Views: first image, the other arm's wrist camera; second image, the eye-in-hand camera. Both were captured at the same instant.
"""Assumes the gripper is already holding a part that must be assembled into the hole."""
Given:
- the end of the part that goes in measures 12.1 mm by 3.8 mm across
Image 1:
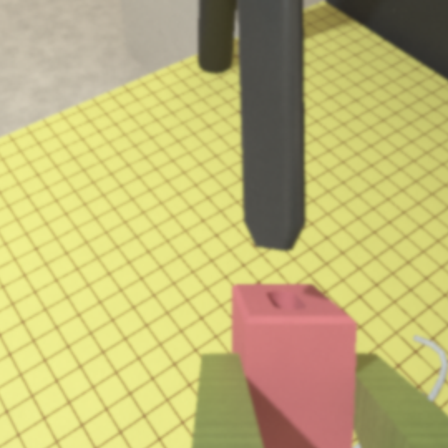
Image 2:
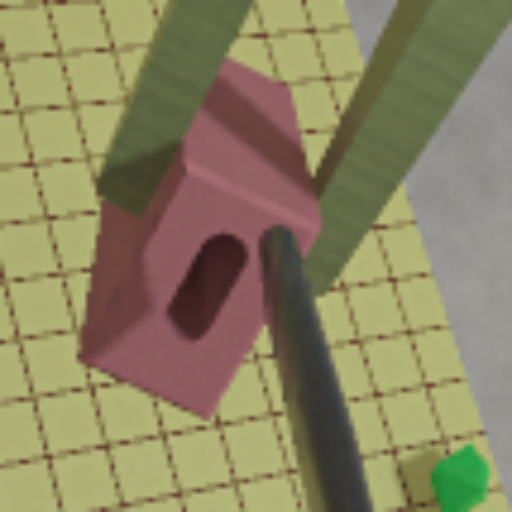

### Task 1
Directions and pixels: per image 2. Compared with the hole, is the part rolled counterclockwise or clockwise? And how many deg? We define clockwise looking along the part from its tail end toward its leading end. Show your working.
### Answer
Across its leading end, its midline runs from (266, 269) to (289, 266)
Matched to the hole, that would run from (267, 263) to (287, 272)
So it's rolled about 34° counterclockwise
Answer: 34° counterclockwise
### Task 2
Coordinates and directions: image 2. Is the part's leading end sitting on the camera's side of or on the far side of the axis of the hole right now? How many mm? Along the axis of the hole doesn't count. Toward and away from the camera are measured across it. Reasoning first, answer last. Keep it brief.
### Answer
Image 2: leading end at (277, 268), hole at (205, 288)
Image 1: leading end at (273, 248), hole at (285, 299)
Let g be the gap along the axis, d the offset away from image 2's camera, and s the offset to the right in image 2
s ≈ 7.7 mm
In image 2 it looks -1.8 mm out along the axis: 0.38 g + 0.92 d - 0.06 s = -1.8
In image 1 it looks 7.7 mm out along the axis: 0.97 g + 0.16 d - 0.15 s = 7.7
Solving: g = 10.1 mm, d = -5.6 mm
Answer: 5.6 mm to the camera's side
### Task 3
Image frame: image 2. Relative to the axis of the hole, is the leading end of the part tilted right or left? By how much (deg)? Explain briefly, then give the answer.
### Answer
Leading end at (277, 268)
30 mm back along its center line: (312, 400)
If it were straight, that would be at (296, 400)
The difference has a component of 15.5 px right
At about 12.18 px/mm, that's 15.5 / 12.18 = 1.3 mm
Its tail end leans asin(1.3 / 30) = 2° that way, so its leading end points left
Answer: 2° left
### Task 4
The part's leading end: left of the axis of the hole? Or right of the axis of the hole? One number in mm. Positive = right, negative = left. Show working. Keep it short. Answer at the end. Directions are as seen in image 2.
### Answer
Leading end at (277, 268), hole at (205, 288)
Gap along the axis ≈ 10.0 mm
Pushed straight in, it lands at (272, 234)
Its miss has a component of 71.6 px right
Scale that way ≈ 9.35 px/mm
Offset = 71.6 / 9.35 = 7.7 mm
Answer: 7.7
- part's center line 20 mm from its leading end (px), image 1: (271, 113)
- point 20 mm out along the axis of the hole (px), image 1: (287, 181)
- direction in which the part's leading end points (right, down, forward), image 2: [0.01, -0.42, 0.91]
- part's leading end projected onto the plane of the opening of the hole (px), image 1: (272, 312)
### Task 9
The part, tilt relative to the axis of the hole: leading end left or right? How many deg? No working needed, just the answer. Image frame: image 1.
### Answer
2° right
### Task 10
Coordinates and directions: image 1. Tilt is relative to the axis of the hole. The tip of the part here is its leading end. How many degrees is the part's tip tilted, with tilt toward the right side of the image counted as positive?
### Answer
2°
